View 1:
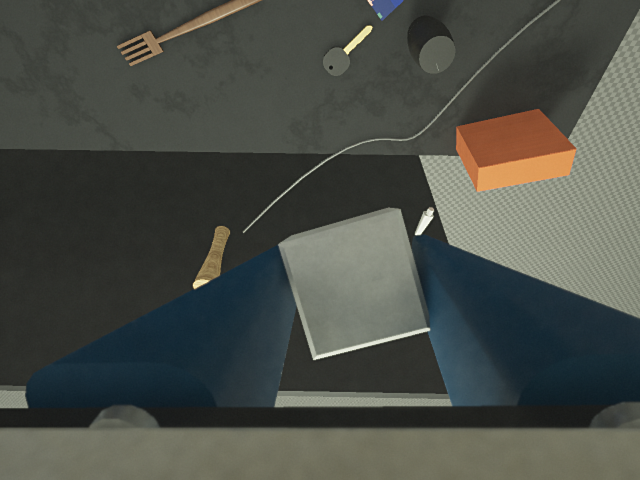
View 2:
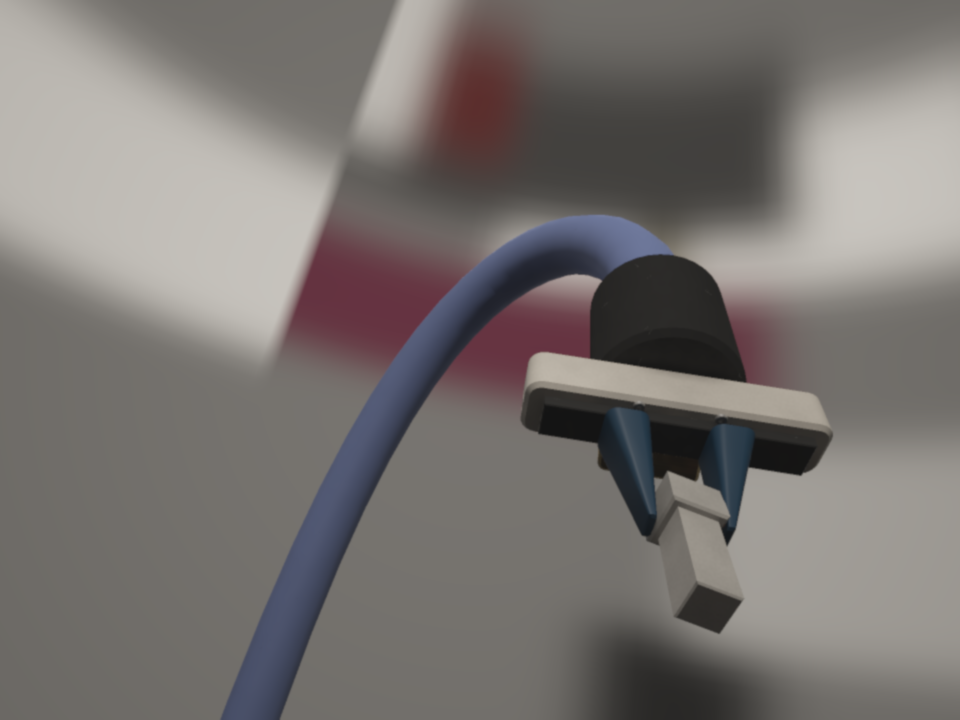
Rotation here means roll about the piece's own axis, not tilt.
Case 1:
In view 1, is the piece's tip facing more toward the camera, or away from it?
away
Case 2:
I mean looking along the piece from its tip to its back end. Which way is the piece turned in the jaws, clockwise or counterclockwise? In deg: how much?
clockwise, 13°
